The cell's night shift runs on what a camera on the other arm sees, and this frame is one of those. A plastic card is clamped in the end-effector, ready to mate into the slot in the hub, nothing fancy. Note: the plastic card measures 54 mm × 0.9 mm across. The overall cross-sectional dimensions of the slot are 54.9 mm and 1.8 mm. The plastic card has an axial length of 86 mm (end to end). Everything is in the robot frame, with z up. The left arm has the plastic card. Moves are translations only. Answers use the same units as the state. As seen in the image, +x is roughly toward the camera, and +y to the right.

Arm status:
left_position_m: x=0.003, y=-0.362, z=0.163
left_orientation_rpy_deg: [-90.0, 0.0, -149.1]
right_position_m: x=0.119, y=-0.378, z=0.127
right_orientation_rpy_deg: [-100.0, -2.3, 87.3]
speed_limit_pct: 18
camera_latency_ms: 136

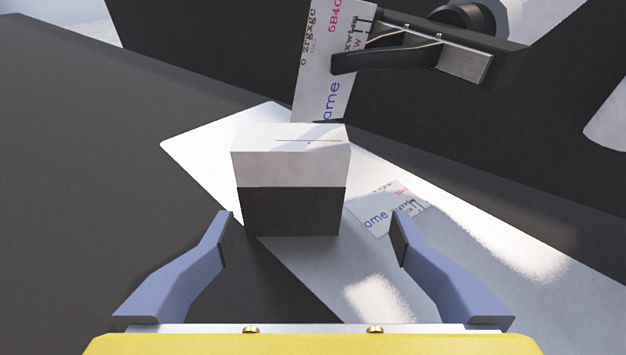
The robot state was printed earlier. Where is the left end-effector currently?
x=0.003, y=-0.362, z=0.163
